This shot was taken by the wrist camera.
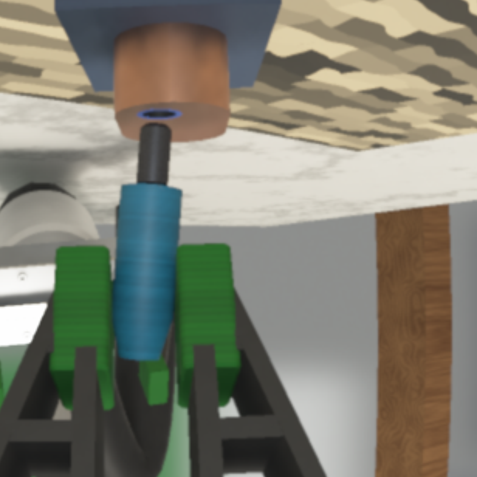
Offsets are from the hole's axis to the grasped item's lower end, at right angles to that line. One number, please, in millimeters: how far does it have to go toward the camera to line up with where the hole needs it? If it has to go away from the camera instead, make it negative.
-3.1 mm

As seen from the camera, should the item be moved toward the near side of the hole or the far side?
far

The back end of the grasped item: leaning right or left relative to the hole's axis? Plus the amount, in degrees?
Left, 5°

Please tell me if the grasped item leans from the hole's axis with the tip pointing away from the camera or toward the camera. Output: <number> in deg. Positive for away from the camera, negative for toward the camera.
0

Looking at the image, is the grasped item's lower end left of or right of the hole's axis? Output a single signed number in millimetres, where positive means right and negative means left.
-0.5

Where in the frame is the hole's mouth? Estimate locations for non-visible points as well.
[159, 114]

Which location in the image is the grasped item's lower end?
[156, 124]

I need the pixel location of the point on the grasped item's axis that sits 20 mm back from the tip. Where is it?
[147, 241]

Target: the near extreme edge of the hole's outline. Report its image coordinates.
[159, 110]

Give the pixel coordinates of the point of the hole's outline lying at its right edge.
[176, 113]

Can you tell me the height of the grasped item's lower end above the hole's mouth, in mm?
2.6 mm

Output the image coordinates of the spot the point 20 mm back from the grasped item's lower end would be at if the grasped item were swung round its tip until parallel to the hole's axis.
[158, 241]

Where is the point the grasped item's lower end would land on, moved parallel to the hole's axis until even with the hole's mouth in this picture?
[156, 110]

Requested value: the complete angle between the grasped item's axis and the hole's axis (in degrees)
5°
